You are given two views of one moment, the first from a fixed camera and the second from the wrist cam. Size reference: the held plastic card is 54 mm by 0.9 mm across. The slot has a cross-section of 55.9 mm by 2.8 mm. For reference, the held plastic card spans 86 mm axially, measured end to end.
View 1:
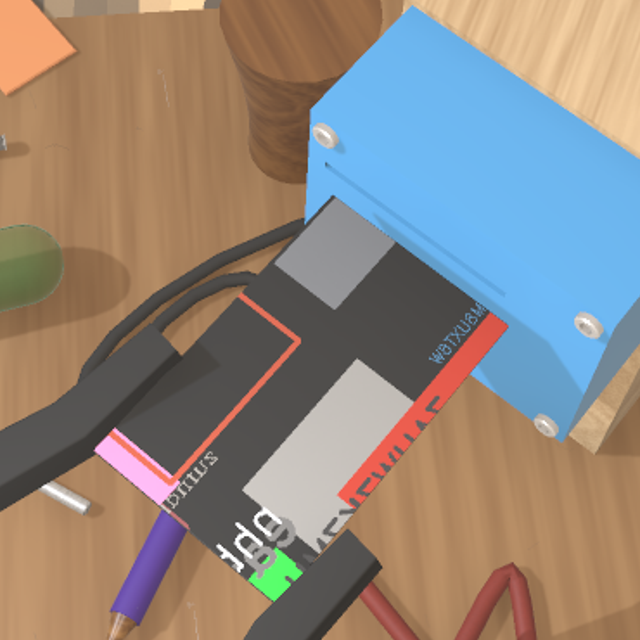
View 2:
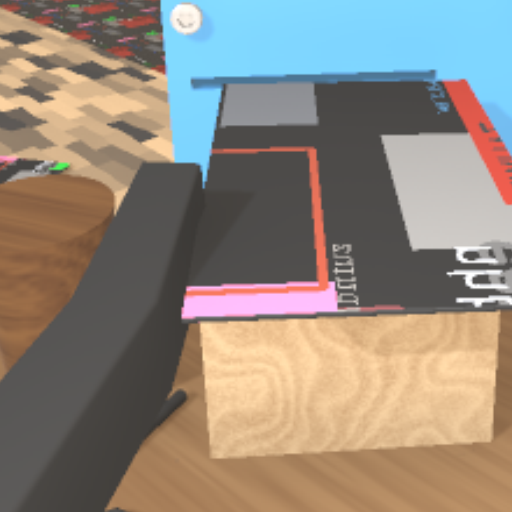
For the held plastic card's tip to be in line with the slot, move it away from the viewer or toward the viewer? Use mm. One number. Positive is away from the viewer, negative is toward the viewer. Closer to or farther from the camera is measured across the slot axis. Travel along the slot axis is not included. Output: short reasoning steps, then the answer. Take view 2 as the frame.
View 2: tip at [345, 83], slot at [314, 79]
View 1: tip at [419, 259], slot at [413, 228]
Let g be the gap along the axis, d the offset away from view 2's camera, and s the offset to the right in view 2
s ≈ 6.7 mm
In view 2 it looks 1.5 mm out along the axis: 0.34 g + 0.94 d - 0.05 s = 1.5
In view 1 it looks 4.6 mm out along the axis: 0.91 g + 0.38 d - 0.15 s = 4.6
Solving: g = 6.3 mm, d = -0.3 mm
So: +0.3

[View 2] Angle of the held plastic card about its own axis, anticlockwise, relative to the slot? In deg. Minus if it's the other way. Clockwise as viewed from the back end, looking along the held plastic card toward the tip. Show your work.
Across its tip, its midline runs from [229, 85] to [459, 81]
Matched to the slot, that would run from [229, 87] to [459, 79]
So it's rolled about 1° clockwise
So: -1

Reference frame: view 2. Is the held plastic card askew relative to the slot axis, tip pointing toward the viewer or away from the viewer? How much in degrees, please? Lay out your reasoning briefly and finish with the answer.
Tip at [345, 83]
50 mm back along its center line: [366, 186]
If it were straight, that would be at [366, 186]
The difference has a component of 0.0 px toward the viewer
At about 5.32 px/mm, that's 0.0 / 5.32 = 0.0 mm
Its back end leans asin(0.0 / 50) = 0° that way
So: 0°
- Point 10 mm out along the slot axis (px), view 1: [388, 256]
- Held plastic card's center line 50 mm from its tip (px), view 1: [287, 409]
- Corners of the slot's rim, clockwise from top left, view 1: [325, 161], [505, 292], [504, 297], [324, 167]
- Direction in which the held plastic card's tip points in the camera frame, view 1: [0.63, -0.66, 0.40]
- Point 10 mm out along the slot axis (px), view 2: [316, 95]
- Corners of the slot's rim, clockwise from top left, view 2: [190, 78], [436, 70], [435, 81], [191, 89]
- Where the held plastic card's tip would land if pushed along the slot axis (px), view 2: [343, 74]
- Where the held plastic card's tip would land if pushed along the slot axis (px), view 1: [434, 241]

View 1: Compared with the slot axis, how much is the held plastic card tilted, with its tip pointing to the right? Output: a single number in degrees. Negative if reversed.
0
